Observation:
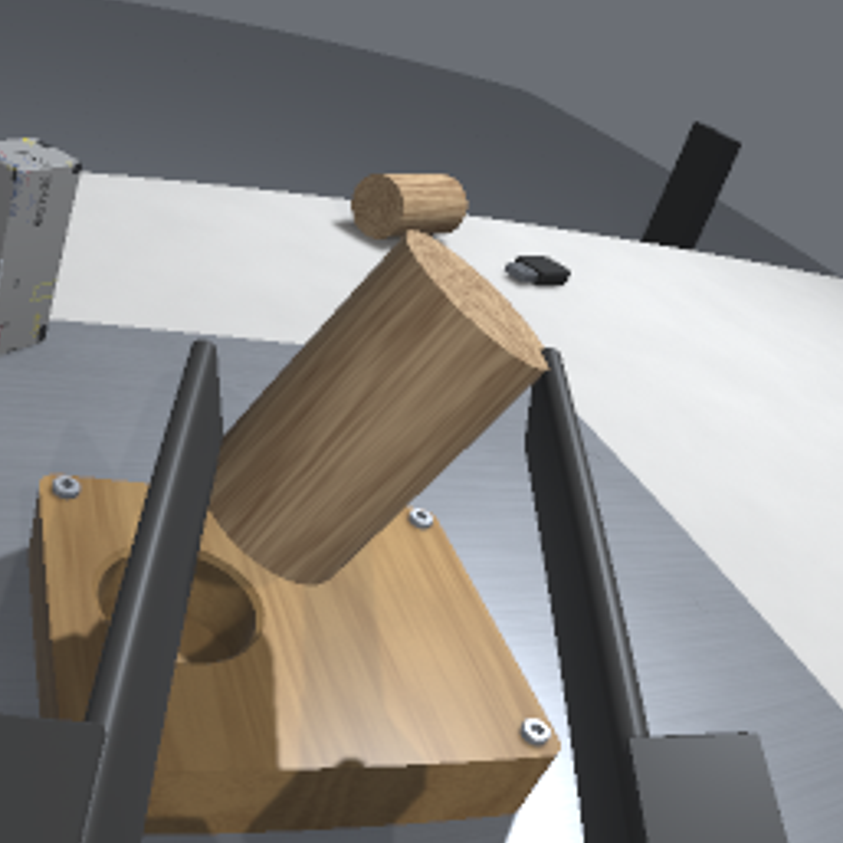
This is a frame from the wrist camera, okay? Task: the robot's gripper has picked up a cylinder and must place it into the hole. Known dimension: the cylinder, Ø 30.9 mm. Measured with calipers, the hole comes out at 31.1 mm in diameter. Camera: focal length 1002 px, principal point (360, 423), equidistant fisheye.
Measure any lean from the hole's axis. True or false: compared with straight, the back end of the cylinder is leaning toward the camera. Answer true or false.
false
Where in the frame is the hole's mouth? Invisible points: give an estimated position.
(179, 599)
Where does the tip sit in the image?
(270, 515)
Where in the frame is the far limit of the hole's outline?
(196, 552)
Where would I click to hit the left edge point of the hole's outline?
(101, 573)
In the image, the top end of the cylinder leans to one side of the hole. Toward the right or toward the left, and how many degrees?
Toward the right, 22°
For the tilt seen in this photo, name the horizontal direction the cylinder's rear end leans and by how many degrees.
Right, 22°
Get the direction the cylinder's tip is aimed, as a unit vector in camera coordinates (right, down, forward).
[-0.65, 0.67, 0.37]
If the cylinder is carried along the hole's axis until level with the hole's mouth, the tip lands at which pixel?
(236, 613)
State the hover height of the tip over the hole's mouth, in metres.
0.0242 m
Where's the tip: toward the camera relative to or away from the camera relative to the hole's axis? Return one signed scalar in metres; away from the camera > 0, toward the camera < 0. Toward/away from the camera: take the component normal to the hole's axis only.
0.0011
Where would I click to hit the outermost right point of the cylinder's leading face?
(337, 564)
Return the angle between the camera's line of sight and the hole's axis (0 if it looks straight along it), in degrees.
49°
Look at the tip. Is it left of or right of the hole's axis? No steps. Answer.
right
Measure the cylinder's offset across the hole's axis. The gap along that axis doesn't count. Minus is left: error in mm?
11.2 mm
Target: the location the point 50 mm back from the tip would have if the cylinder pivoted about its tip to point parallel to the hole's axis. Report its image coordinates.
(360, 259)
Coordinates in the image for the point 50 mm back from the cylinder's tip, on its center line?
(464, 314)
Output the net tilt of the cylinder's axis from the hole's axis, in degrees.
22°
